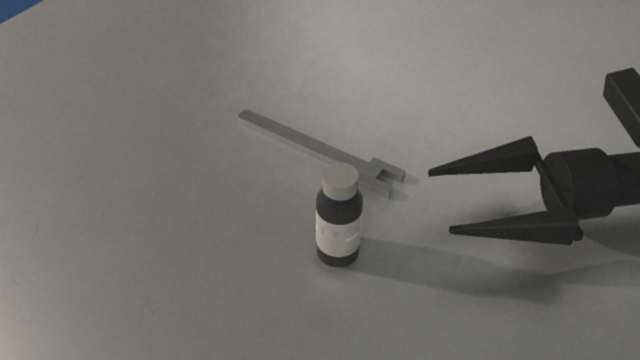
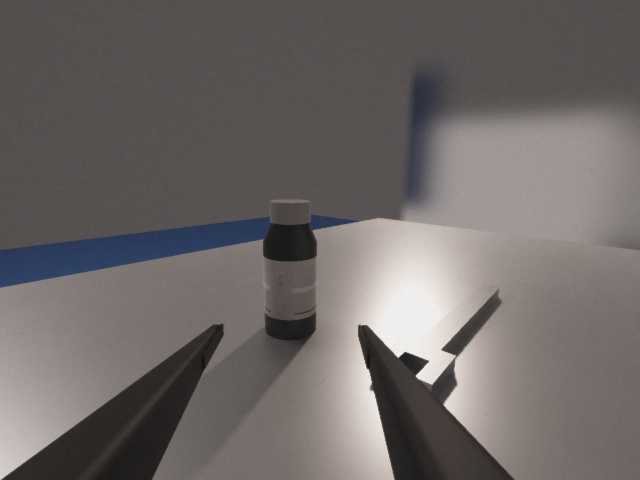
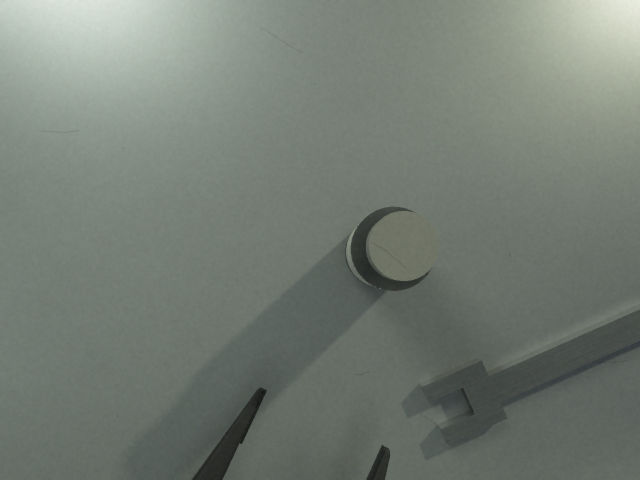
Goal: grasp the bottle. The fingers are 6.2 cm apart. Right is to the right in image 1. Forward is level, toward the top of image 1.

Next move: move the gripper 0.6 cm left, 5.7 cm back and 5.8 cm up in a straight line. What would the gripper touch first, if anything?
Nothing
